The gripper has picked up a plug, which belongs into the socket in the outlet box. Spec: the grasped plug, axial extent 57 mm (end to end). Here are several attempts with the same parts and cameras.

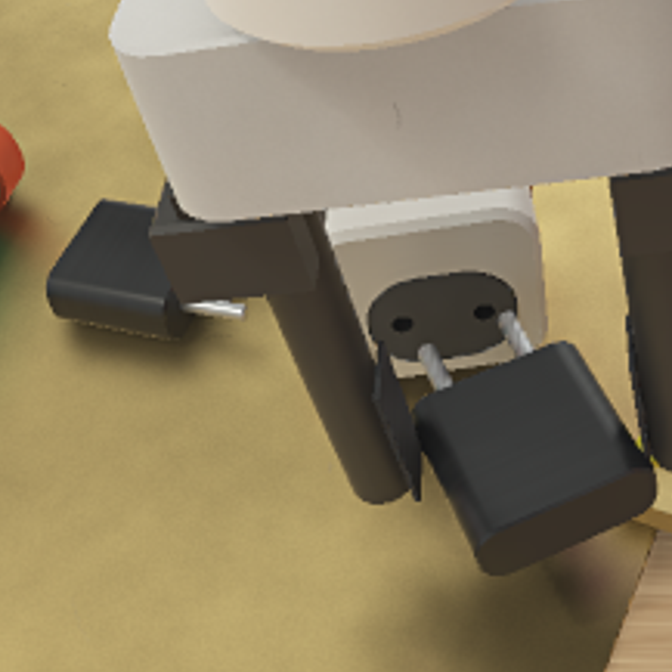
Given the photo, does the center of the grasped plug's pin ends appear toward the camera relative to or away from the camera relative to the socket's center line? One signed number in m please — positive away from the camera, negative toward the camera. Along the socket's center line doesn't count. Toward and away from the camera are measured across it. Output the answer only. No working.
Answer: -0.0050
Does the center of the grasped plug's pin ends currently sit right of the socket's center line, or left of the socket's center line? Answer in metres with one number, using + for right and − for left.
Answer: 0.0045
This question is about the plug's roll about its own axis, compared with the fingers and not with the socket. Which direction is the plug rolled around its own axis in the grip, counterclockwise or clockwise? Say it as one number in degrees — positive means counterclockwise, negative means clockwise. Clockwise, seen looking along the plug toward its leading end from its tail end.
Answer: 0

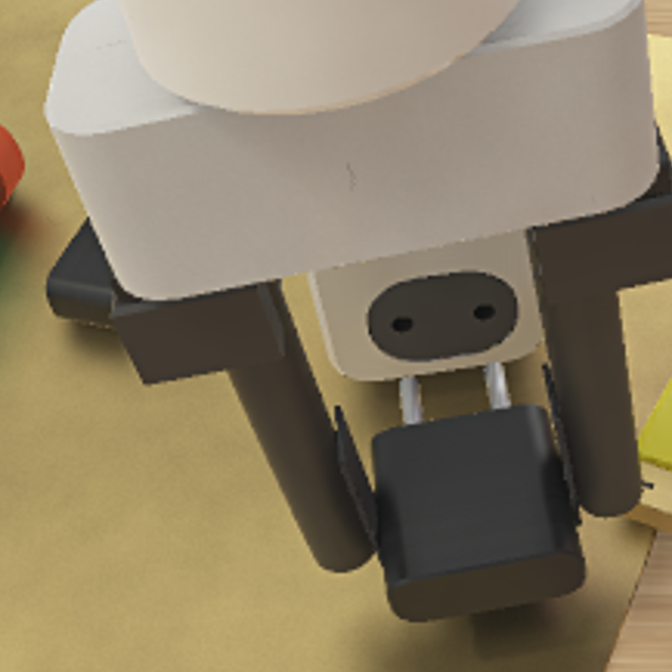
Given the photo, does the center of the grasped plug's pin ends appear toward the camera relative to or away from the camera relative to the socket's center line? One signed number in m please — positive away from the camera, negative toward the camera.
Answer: 0.0000
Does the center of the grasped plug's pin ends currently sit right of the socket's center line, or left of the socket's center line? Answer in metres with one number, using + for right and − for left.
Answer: -0.0002
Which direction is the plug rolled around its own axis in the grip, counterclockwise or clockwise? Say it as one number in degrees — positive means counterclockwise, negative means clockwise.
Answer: -2

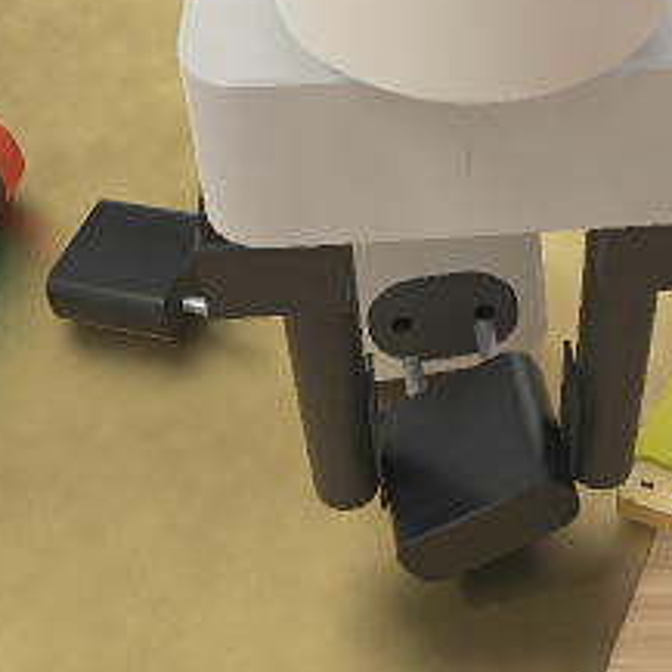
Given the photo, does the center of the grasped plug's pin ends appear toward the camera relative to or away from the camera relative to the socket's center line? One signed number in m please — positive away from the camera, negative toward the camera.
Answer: 0.0051
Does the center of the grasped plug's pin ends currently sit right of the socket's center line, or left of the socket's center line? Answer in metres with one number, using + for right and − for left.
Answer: 0.0000
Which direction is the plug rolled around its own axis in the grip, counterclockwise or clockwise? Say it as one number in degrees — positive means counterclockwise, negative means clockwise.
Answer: 27

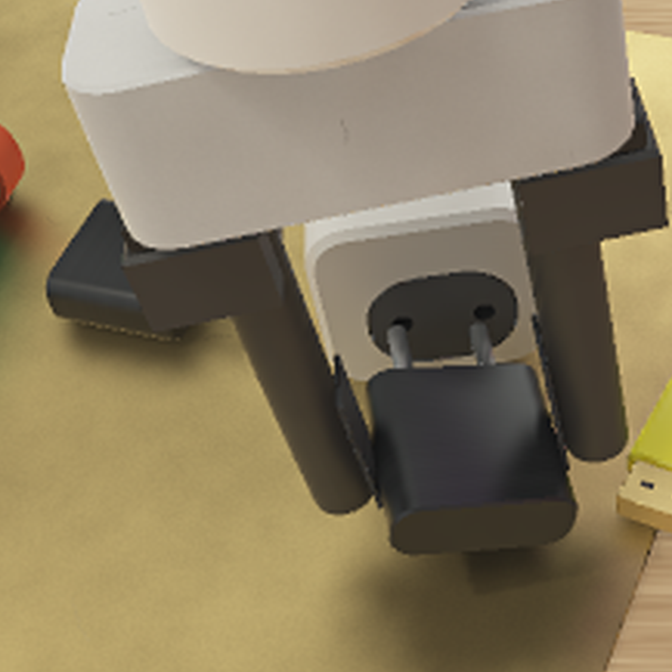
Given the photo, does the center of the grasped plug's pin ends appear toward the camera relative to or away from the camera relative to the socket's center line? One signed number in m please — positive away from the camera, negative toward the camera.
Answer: 0.0025
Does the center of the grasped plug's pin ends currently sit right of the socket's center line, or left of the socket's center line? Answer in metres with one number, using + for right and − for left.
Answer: -0.0018
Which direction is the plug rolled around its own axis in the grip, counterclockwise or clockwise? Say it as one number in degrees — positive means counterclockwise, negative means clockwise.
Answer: -18

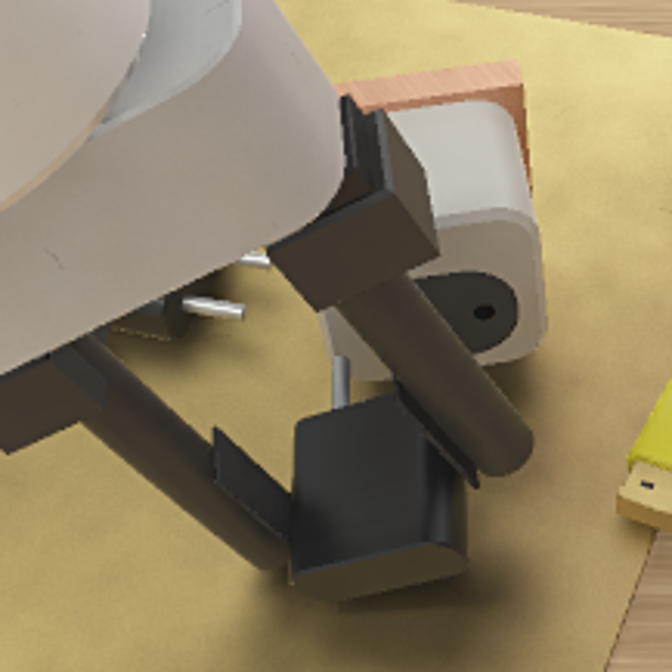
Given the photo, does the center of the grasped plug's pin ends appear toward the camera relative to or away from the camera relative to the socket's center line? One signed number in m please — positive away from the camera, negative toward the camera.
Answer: 0.0037
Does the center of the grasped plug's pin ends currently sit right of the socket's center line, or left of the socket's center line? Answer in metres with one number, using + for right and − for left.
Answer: -0.0159
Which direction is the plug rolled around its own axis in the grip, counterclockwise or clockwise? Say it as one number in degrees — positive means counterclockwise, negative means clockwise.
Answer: 0

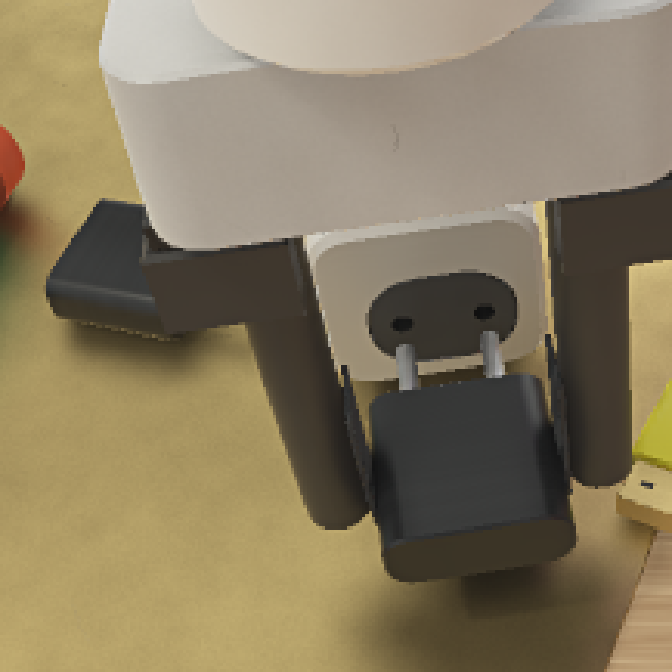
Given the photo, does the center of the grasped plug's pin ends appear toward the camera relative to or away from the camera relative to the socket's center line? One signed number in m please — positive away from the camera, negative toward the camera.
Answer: 0.0000
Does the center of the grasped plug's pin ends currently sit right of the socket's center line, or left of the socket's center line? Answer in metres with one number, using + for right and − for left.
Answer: 0.0000
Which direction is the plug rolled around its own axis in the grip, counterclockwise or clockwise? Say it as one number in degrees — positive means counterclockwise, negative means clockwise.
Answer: 0

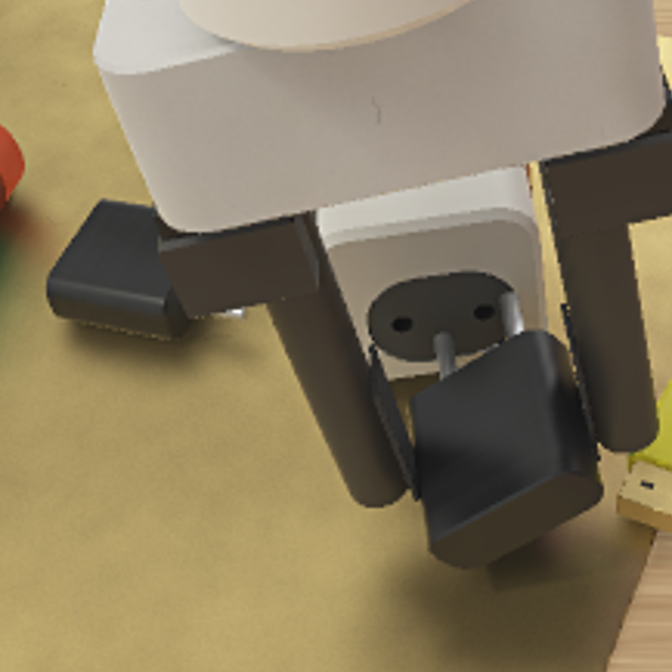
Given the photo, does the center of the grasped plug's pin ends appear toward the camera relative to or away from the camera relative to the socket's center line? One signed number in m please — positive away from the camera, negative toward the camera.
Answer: 0.0001
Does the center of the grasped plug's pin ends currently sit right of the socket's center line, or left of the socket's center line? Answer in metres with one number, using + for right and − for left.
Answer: 0.0073
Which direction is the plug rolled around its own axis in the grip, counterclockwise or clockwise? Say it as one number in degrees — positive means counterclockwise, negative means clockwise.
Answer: 26

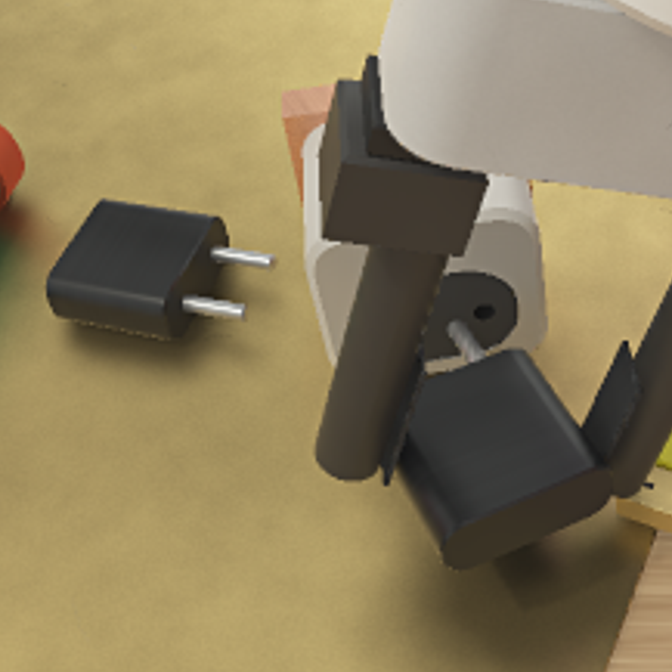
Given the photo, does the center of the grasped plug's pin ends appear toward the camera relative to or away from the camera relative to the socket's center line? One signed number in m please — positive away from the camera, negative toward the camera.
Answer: 0.0013
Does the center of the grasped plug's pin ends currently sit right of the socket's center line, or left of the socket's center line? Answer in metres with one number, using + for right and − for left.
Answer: -0.0066
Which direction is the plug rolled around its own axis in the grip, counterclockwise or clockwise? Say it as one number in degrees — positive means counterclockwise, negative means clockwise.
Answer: 20
